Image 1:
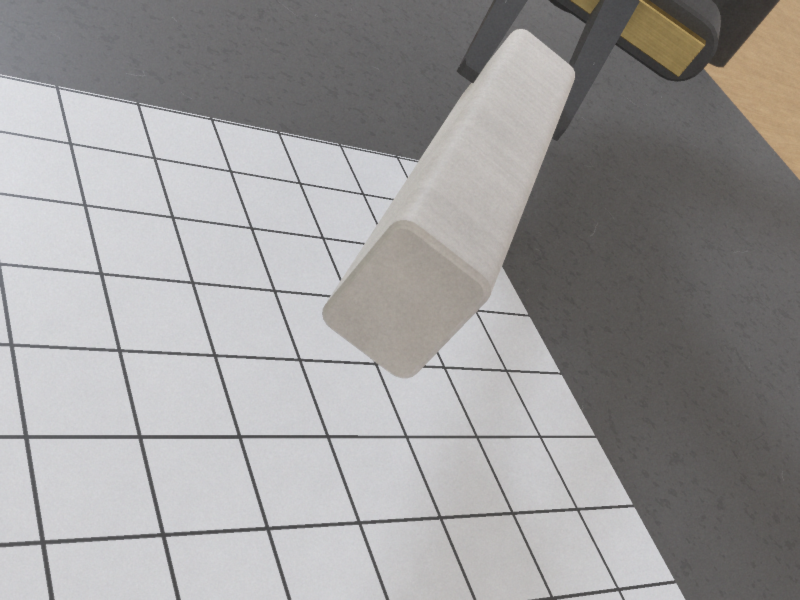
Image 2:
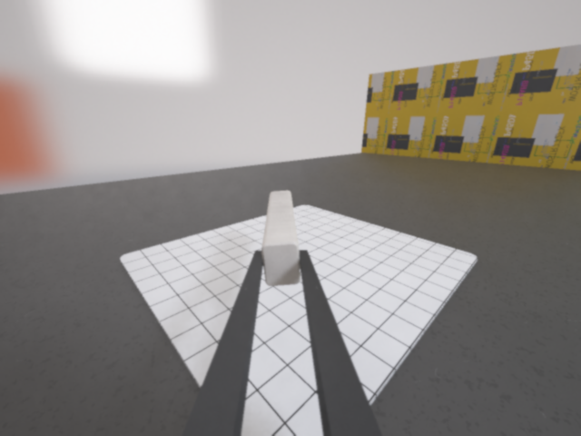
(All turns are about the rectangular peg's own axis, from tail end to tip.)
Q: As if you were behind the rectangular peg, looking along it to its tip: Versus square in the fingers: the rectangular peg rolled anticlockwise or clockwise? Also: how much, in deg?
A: Anticlockwise, 4°
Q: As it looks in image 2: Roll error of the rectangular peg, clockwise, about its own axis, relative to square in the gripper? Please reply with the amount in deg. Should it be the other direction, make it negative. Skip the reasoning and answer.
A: -4
